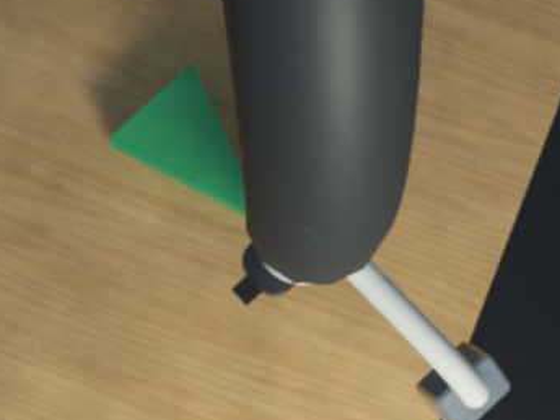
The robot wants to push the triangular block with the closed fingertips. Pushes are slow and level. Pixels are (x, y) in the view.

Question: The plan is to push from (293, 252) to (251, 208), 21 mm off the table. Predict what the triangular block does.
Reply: It slides along with almost no turn.
